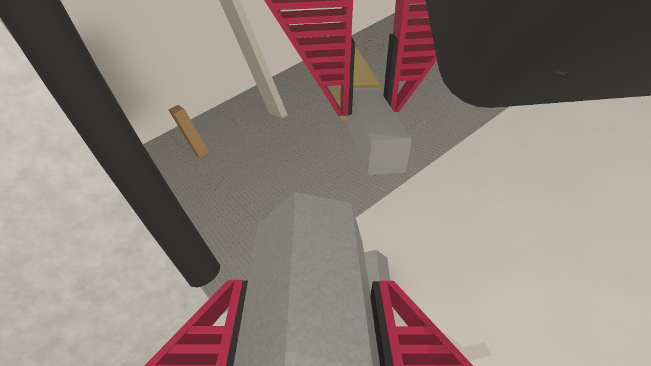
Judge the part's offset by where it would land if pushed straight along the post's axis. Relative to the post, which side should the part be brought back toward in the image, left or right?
Right

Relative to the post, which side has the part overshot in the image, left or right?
Left

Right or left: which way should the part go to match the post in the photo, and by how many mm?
Right, 29 mm

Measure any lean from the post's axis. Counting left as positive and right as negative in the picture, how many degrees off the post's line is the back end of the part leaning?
6°

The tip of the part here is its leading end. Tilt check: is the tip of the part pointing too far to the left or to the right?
right

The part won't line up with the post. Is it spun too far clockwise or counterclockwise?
It's spun 16° too far counterclockwise.

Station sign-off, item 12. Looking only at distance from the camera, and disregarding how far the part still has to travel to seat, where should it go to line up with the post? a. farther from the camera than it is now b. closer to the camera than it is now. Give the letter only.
b

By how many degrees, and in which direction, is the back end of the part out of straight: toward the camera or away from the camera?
2°, toward the camera

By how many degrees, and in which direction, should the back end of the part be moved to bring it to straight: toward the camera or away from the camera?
2°, away from the camera
